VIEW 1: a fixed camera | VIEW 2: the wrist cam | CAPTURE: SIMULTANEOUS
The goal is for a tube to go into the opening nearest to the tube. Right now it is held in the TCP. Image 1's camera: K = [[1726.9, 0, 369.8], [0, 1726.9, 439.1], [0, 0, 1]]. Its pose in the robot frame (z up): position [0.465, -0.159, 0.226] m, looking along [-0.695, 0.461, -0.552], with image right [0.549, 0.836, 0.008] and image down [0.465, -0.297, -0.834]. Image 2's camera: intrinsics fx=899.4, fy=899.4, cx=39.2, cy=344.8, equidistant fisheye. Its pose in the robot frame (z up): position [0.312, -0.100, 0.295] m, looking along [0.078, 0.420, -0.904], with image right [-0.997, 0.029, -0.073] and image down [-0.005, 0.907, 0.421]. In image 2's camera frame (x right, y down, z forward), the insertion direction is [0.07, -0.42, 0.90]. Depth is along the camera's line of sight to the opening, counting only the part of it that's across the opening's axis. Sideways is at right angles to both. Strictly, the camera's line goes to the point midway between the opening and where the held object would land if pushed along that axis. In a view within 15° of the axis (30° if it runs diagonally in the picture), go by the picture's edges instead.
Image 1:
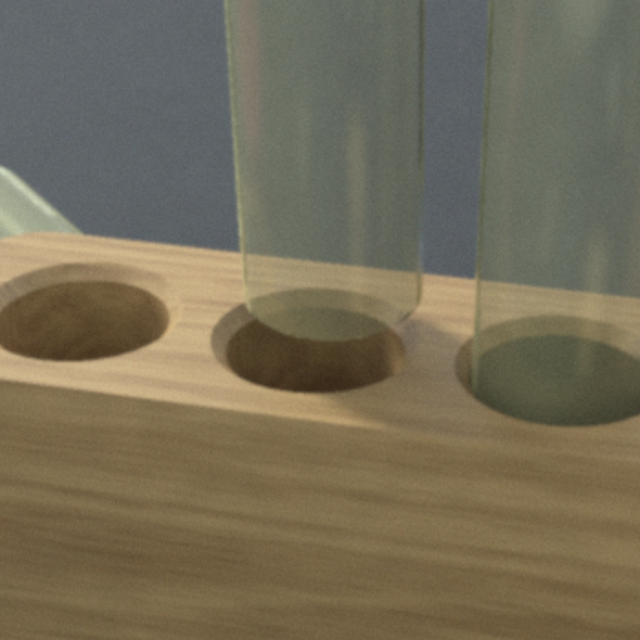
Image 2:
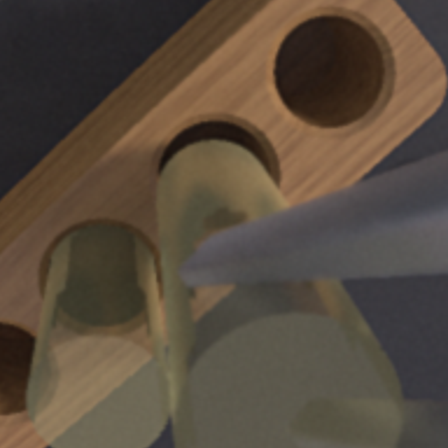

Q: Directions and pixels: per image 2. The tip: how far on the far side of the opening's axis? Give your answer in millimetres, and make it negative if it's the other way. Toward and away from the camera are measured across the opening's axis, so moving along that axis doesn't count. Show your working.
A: Image 2: tip at [213, 196], opening at [215, 178]
Image 1: tip at [333, 297], opening at [315, 338]
Let g be the gap along the axis, d the offset away from image 2's camera, and s the offset to the right in image 2
s ≈ -1.9 mm
In image 2 it looks 3.3 mm out along the axis: 0.27 g + 0.96 d + 0.02 s = 3.3
In image 1 it looks 5.5 mm out along the axis: 0.86 g + 0.42 d + 0.28 s = 5.5
Solving: g = 6.2 mm, d = 1.7 mm
Answer: 1.7

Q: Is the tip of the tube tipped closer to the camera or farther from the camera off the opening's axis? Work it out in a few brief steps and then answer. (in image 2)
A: Tip at [213, 196]
50 mm back along its center line: [238, 267]
If it were straight, that would be at [247, 280]
The difference has a component of 15.6 px closer to the camera
At about 5.9 px/mm, that's 15.6 / 5.9 = 2.6 mm
Its tail end leans asin(2.6 / 50) = 3° that way, so its tip points farther from the camera
Answer: Farther

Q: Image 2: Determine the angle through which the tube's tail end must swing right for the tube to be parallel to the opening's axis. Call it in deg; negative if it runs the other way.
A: 1
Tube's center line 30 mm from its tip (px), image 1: [327, 92]
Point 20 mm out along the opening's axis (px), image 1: [313, 206]
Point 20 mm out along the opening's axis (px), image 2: [226, 203]
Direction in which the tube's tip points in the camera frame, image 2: [0.10, -0.38, 0.92]
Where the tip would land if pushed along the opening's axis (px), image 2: [210, 188]
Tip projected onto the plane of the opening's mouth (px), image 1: [333, 336]

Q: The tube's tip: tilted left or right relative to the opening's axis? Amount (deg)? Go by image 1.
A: Right, 1°

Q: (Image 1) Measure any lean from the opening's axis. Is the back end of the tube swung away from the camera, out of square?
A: No

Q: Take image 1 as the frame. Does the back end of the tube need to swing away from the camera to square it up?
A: Yes
